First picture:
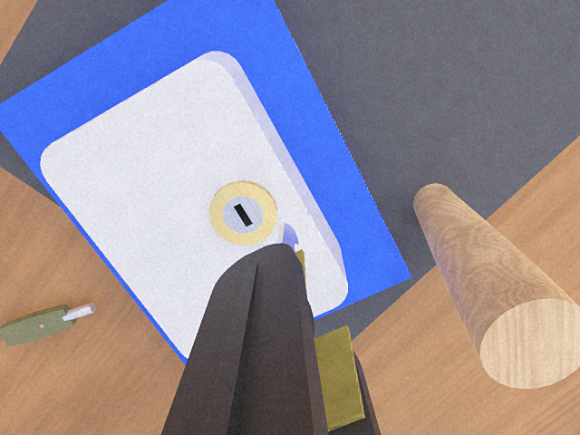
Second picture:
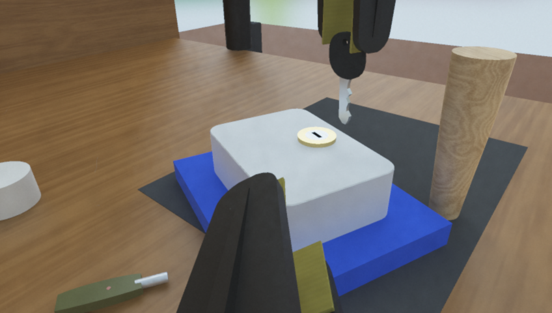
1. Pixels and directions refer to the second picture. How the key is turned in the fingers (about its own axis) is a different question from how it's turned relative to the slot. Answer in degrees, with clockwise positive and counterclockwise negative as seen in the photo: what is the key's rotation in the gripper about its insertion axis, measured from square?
-8°
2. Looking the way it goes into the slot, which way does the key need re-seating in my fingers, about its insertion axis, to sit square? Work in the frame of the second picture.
Clockwise
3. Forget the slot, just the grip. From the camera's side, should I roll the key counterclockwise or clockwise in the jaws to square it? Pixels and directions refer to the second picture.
clockwise
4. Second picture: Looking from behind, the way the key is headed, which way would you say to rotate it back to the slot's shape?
Clockwise.
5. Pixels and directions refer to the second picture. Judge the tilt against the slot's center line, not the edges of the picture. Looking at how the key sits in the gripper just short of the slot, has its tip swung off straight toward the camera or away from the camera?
Its tip has swung 2° away from the camera.
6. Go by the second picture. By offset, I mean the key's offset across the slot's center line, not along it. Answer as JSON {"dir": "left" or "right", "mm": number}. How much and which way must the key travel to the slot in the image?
{"dir": "left", "mm": 16.9}
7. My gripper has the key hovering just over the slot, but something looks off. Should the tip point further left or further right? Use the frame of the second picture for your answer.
Further left.
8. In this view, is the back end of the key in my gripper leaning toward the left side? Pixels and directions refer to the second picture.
Yes
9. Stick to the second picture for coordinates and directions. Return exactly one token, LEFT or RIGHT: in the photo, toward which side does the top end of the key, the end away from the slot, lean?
LEFT
